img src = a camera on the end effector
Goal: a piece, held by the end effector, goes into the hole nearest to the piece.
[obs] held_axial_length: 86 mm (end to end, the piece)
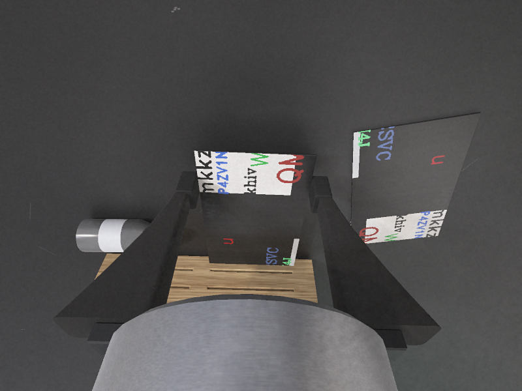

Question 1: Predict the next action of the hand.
It's lined up and straight, so push it straight in.
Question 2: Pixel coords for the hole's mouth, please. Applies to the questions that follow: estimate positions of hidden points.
(251, 271)
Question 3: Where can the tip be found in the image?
(251, 264)
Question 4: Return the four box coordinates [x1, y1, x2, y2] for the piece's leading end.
[211, 262, 291, 265]
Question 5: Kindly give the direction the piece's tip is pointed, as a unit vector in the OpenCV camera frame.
[-0.04, 0.73, 0.68]
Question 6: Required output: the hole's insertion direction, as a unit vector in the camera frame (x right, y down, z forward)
[-0.04, 0.73, 0.68]
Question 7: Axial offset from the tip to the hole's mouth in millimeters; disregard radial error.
8 mm
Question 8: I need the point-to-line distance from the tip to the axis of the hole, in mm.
0 mm
